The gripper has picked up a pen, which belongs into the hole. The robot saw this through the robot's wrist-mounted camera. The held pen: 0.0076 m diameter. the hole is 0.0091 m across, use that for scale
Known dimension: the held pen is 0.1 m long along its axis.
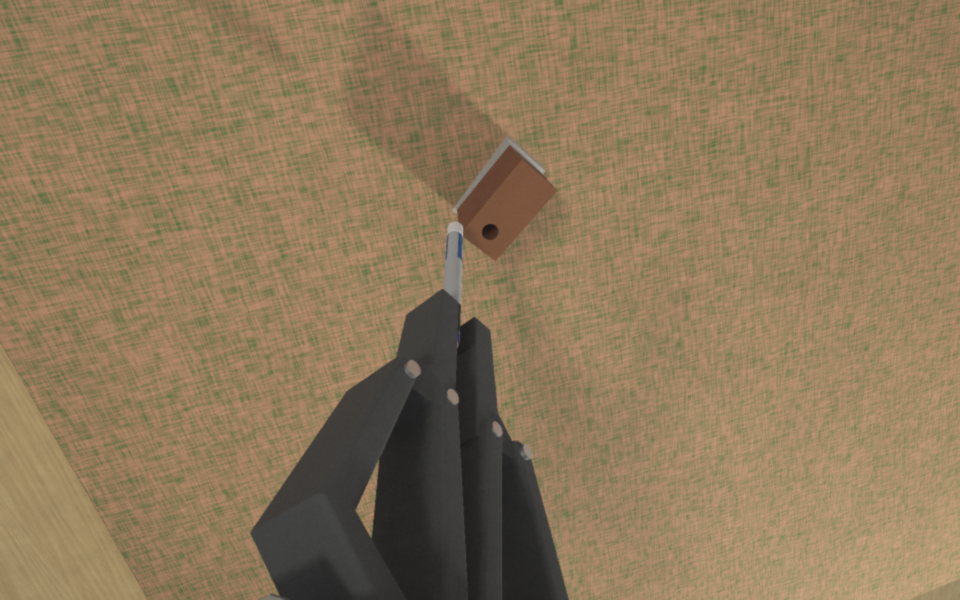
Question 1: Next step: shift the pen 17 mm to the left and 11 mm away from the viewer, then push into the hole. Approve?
Not yet. That move goes the wrong way. Tilt the pen's rear end 6° to the right and 10° toward the viewer, pivoting on its leading end. Shift the pen 17 mm to the right and 11 mm away from the viewer. Then guide it straight in.

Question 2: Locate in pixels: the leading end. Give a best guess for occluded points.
[455, 227]

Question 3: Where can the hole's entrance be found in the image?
[490, 232]

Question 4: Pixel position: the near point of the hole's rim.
[488, 224]

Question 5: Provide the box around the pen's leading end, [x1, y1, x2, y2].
[449, 222, 461, 232]

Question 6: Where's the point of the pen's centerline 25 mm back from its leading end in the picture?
[453, 254]

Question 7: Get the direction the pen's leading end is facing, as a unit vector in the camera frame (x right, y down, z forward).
[-0.02, -0.62, 0.79]

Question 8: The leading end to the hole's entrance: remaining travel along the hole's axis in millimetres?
14 mm

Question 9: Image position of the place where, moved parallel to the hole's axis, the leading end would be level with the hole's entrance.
[454, 219]

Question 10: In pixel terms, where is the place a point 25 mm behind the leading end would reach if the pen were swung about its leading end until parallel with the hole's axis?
[457, 245]
